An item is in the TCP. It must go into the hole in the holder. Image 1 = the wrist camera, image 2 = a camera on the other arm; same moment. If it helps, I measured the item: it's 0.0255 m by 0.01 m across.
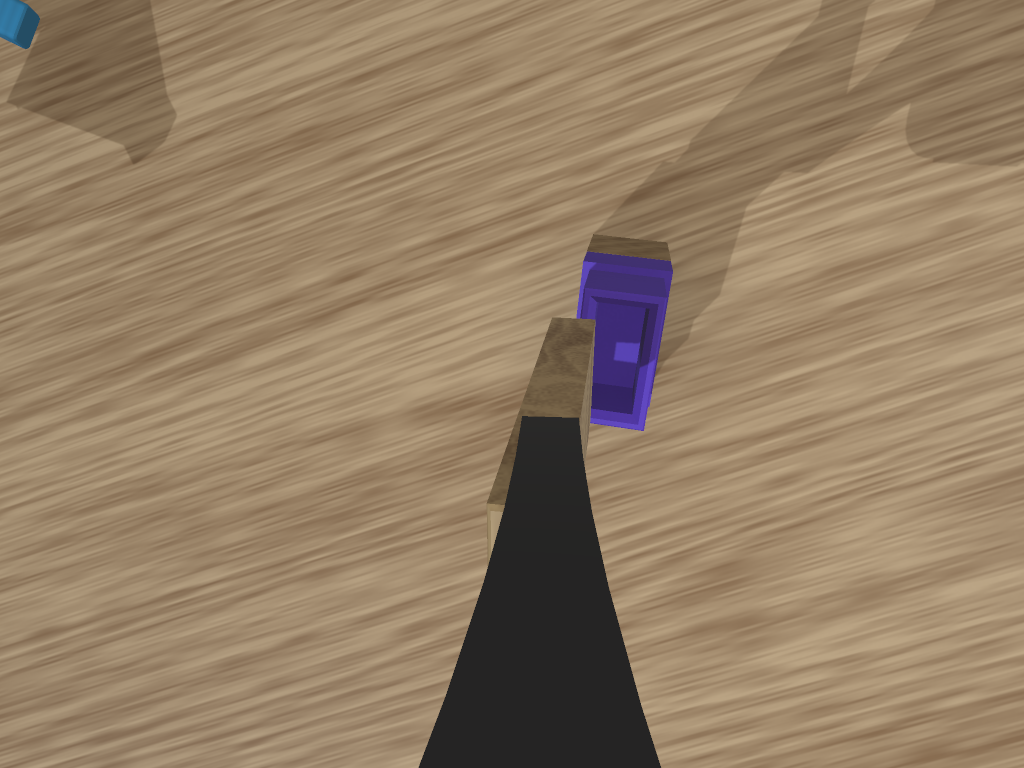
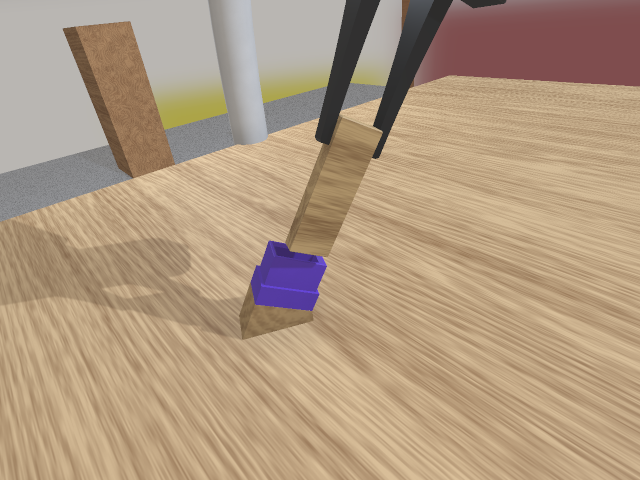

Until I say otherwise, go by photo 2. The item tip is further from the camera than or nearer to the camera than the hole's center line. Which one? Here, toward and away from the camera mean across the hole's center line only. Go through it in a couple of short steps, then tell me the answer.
Photo 2: tip at (306, 250), hole at (298, 252)
Photo 1: tip at (572, 368), hole at (614, 362)
Let g be the gap along the axis, d the offset away from photo 2's camera, and s the offset to the right in photo 2
s ≈ 4.3 mm
In photo 2 it looks 3.0 mm out along the axis: 0.9 g + 0.44 d = 3.0
In photo 1 it looks -9.9 mm across the axis (right is positive): 0.89 d - 0.45 s = -9.9
Solving: g = 7.7 mm, d = -8.9 mm
So: nearer

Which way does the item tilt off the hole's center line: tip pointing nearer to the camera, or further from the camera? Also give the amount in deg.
nearer, 1 degree

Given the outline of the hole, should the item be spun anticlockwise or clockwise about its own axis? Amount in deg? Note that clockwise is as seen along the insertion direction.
clockwise, 5 degrees
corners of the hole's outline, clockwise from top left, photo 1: (596, 304), (649, 310), (632, 417), (582, 410)
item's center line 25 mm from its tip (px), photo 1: (562, 413)
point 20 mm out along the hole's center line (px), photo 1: (611, 392)
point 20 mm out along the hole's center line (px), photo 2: (308, 225)
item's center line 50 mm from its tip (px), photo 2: (337, 174)
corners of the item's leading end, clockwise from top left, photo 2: (286, 243), (321, 249), (326, 257), (290, 251)
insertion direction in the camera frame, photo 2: [-0.35, 0.85, 0.40]
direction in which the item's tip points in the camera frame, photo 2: [-0.36, 0.85, 0.37]
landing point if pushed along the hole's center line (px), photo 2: (302, 261)
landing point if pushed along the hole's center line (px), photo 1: (574, 357)

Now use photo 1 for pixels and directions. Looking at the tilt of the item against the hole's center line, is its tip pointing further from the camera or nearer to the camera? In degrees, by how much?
nearer, 1 degree

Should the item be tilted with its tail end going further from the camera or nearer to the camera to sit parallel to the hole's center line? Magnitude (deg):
nearer, 1 degree
